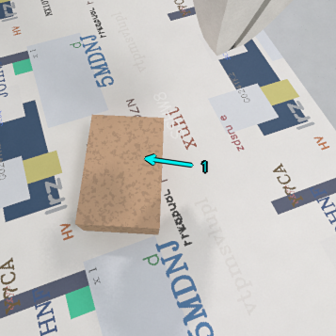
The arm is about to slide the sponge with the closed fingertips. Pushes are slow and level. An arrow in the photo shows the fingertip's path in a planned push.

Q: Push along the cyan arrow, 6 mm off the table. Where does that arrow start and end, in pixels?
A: From (191, 165) to (146, 158)

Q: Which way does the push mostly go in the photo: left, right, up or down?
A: left

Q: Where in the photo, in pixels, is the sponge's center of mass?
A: (124, 173)

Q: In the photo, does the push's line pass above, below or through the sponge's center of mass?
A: Above it

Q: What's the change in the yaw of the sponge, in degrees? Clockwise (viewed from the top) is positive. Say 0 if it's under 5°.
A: -26
